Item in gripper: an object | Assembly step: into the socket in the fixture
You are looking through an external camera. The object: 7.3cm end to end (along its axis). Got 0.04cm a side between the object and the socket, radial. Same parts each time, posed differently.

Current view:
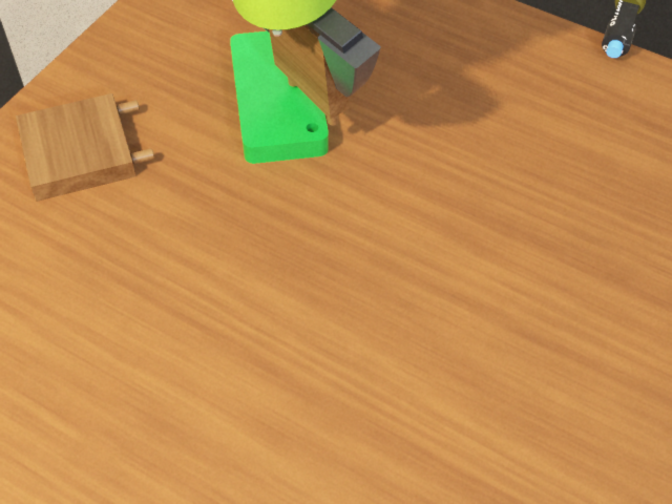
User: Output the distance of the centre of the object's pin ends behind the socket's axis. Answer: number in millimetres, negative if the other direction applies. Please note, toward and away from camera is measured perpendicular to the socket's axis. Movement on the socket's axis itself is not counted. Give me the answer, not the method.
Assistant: -2.7
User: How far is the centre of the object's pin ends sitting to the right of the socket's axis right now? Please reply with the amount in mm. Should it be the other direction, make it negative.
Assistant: 3.3
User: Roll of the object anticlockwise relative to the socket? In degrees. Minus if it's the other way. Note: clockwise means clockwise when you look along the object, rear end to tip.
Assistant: 27
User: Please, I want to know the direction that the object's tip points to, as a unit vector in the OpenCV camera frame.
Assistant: [0.07, 0.58, 0.81]

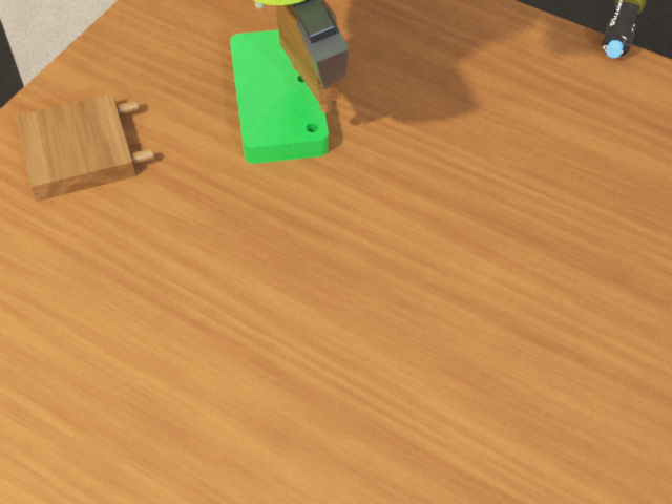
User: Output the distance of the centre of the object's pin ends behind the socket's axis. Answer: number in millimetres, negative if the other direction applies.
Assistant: 1.1
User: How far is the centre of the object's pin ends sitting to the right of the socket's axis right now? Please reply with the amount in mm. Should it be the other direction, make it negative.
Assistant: 2.5
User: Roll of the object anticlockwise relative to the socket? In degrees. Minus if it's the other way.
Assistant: 17
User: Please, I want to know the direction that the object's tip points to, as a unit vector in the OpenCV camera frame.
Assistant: [0.05, 0.61, 0.79]

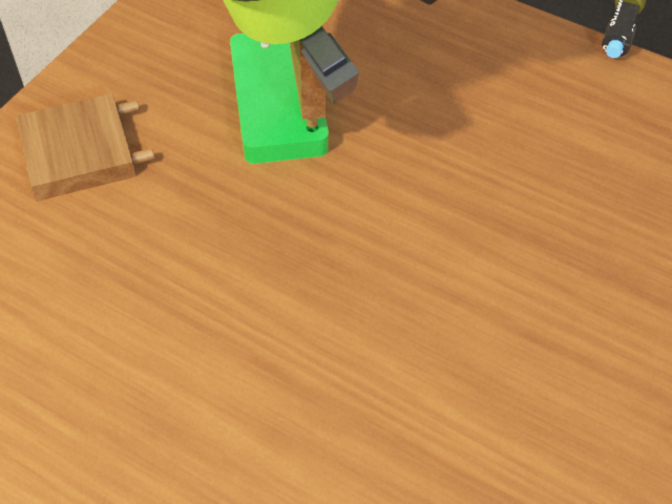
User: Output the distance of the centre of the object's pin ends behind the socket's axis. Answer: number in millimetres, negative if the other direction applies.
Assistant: 0.0
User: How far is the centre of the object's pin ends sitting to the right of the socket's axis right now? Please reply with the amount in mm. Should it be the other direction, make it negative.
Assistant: 0.0
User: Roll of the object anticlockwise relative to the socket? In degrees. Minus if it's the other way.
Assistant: 0
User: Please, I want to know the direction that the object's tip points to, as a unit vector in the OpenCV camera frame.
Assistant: [0.00, 0.58, 0.82]

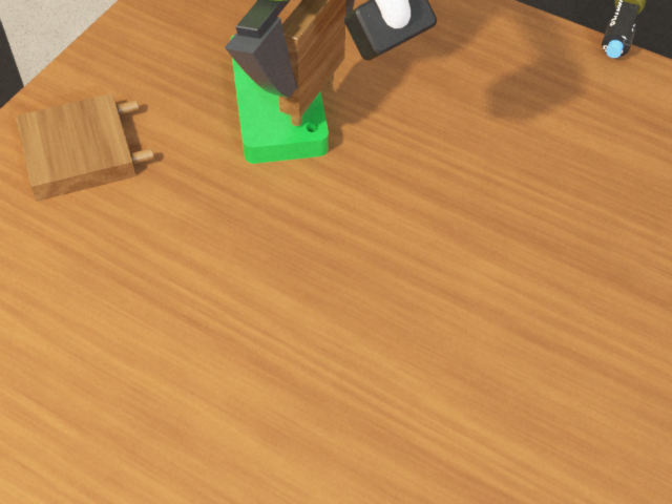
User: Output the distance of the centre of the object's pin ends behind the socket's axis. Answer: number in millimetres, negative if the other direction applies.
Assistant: 0.1
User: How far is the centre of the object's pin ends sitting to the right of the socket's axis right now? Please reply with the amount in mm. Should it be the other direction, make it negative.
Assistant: 3.2
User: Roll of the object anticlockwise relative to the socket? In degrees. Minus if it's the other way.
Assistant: -35
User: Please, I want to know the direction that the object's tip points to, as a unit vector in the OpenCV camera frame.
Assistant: [-0.01, 0.61, 0.79]

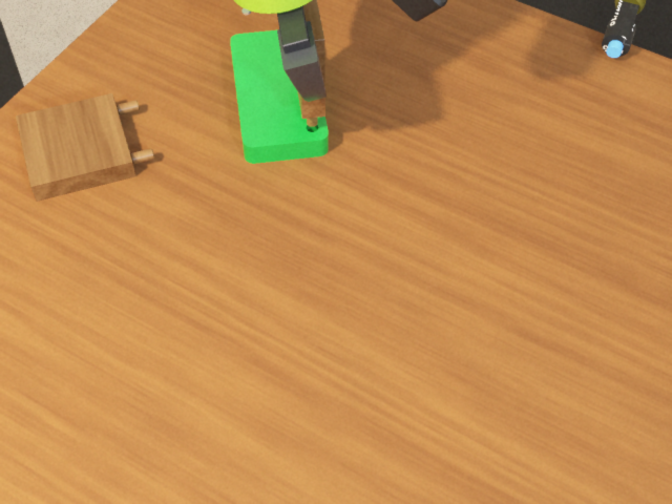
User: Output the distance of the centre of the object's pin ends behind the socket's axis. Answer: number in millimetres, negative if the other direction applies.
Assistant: 0.0
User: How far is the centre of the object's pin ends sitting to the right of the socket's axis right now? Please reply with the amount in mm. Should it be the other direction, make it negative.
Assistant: 0.0
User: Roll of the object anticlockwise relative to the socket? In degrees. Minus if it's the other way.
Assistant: 0
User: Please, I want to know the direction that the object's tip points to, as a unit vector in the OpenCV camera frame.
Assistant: [0.00, 0.58, 0.82]

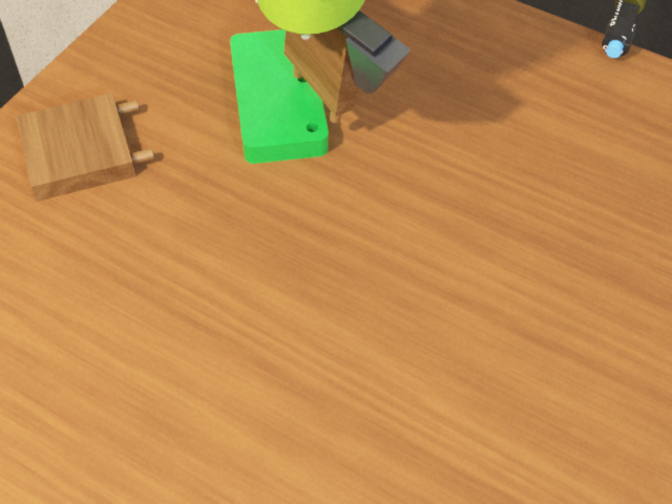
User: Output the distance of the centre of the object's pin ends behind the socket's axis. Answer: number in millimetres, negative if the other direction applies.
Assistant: 0.9
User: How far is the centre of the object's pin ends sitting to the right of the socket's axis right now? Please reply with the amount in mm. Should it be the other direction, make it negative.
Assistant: 5.3
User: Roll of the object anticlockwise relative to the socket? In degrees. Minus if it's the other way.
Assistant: 24
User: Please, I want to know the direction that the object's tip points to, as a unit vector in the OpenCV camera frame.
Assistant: [-0.10, 0.58, 0.81]

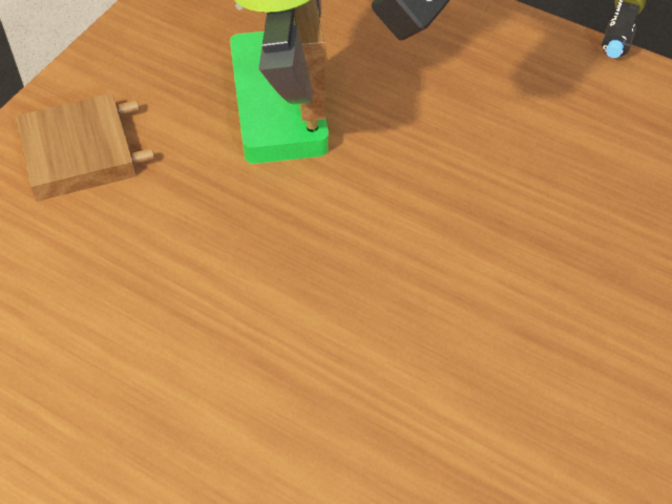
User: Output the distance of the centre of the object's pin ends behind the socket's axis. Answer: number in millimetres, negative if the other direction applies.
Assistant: 0.2
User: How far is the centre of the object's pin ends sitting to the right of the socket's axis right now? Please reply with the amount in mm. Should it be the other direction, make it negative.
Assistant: -0.1
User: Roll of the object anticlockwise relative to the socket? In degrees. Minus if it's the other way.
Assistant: 0
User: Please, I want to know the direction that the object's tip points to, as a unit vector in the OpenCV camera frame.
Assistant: [0.00, 0.58, 0.82]

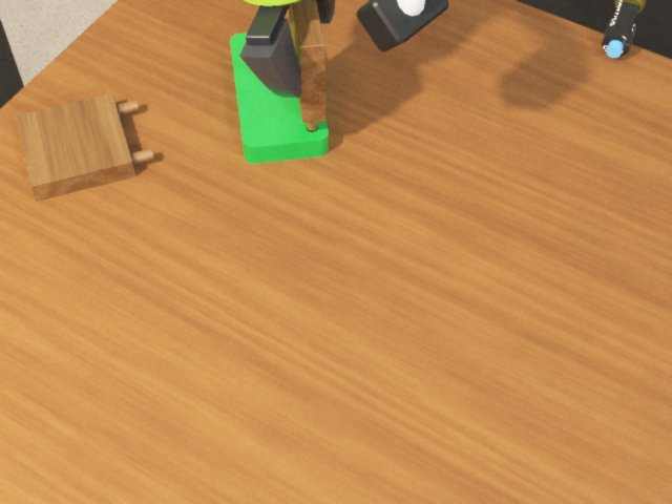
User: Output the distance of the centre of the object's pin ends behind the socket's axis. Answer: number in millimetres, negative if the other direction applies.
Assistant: -0.1
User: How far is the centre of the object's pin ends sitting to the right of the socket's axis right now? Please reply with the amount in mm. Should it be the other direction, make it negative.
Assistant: 0.0
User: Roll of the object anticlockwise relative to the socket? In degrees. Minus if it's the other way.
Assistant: 0
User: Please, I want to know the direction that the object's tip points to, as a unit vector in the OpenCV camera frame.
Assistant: [0.00, 0.57, 0.82]
